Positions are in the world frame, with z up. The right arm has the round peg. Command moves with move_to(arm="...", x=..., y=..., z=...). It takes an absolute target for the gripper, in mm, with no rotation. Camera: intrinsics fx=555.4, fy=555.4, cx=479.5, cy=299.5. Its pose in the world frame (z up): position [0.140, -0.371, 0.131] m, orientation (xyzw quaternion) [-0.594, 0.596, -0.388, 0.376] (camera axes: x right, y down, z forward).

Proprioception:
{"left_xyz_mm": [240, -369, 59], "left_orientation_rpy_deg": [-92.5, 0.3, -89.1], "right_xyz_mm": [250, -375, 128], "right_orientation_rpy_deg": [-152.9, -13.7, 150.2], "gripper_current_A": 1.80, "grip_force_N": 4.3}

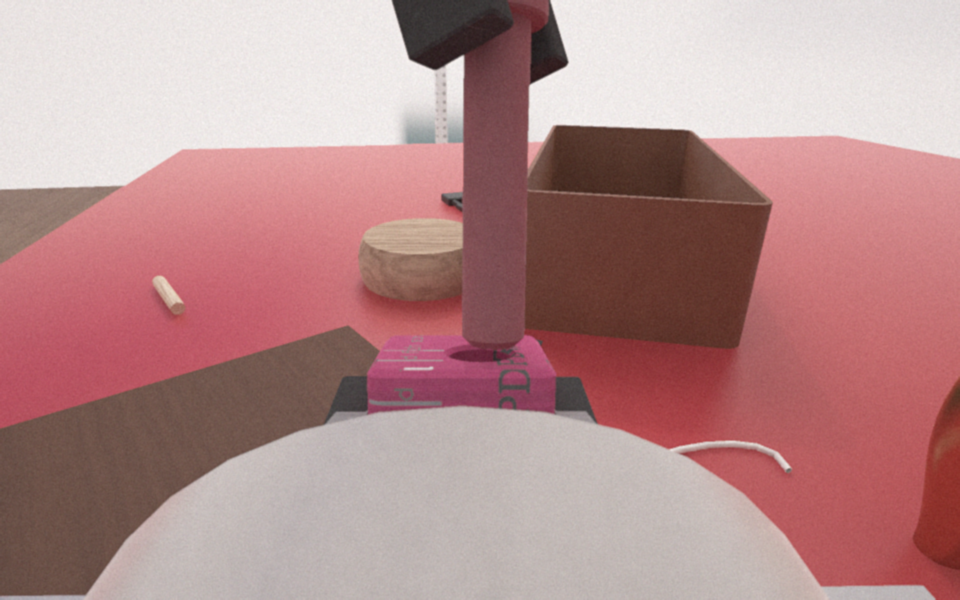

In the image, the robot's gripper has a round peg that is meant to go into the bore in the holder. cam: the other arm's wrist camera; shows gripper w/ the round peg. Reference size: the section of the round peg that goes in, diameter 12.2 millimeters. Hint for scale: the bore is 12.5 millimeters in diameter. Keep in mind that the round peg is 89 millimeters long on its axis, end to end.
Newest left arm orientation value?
[-92.5, 0.3, -89.1]
